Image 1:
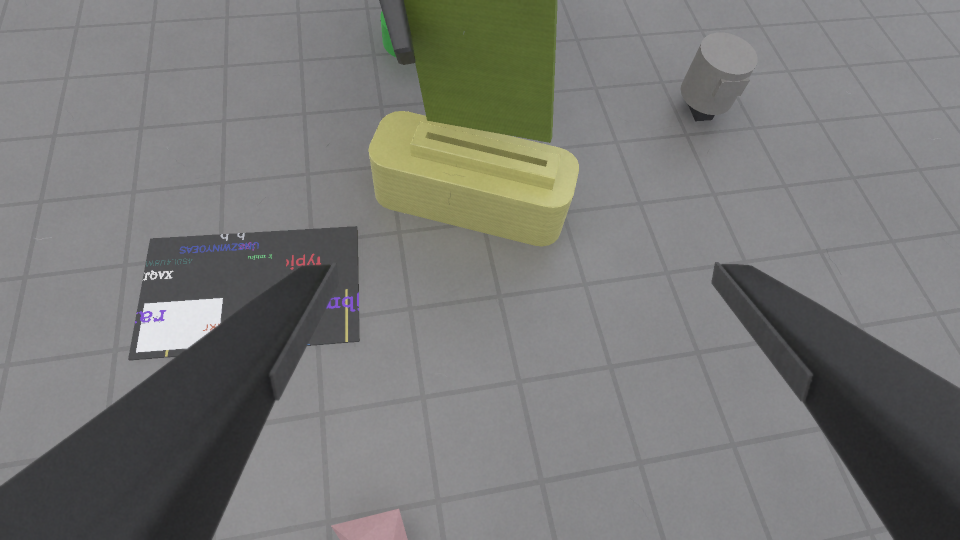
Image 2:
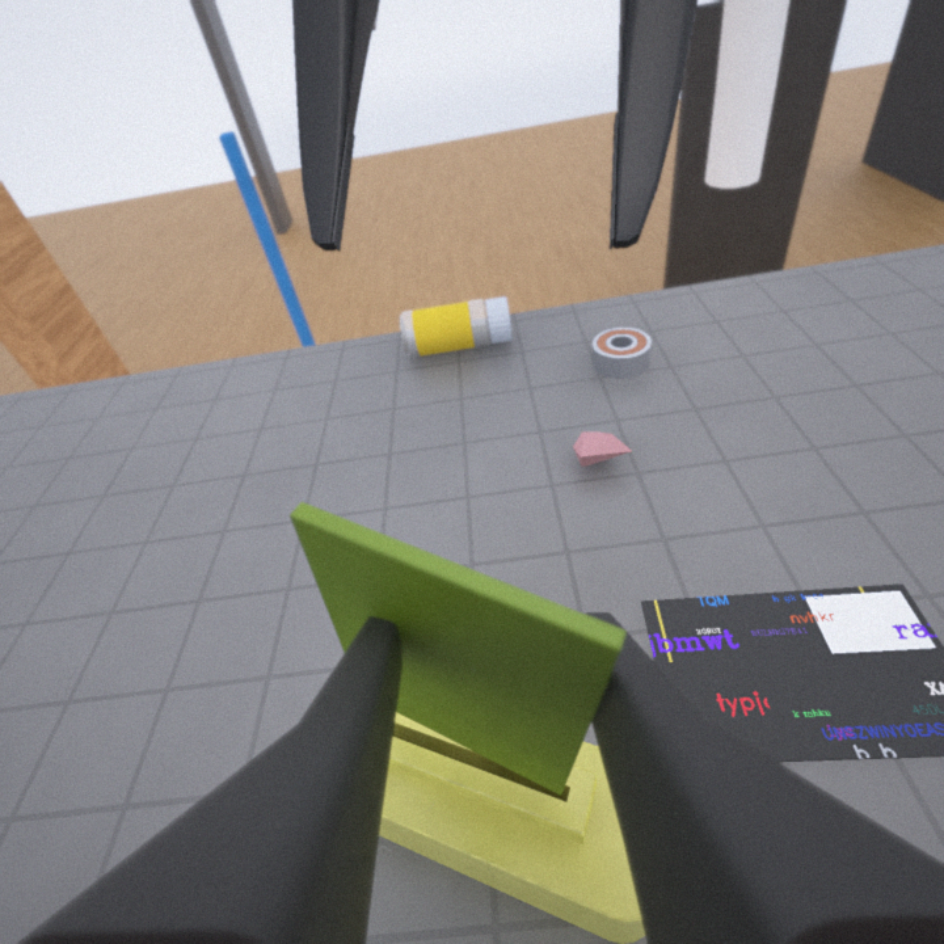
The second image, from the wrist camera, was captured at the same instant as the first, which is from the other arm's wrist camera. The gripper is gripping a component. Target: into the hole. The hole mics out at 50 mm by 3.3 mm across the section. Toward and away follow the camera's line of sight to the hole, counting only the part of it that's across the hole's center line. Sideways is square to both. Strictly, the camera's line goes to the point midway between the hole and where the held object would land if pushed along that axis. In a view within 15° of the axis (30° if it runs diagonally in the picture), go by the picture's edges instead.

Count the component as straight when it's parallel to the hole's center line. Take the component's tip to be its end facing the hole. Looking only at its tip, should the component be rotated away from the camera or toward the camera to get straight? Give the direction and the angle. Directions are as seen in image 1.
Away from the camera, 2°

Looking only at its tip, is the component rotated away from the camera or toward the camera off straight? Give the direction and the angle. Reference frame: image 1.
Toward the camera, 2°

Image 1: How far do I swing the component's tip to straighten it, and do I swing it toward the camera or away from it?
2°, away from the camera

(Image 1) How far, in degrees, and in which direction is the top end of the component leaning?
8° to the left

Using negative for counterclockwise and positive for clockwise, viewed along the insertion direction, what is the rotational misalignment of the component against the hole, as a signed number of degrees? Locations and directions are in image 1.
+4°

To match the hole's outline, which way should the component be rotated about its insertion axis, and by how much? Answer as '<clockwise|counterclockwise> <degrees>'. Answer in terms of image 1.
counterclockwise 4

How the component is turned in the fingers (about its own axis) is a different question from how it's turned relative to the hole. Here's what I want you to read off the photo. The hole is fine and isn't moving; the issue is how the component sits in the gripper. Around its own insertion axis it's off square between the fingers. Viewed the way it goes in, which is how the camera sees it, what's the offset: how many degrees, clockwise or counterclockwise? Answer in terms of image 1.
26 degrees clockwise
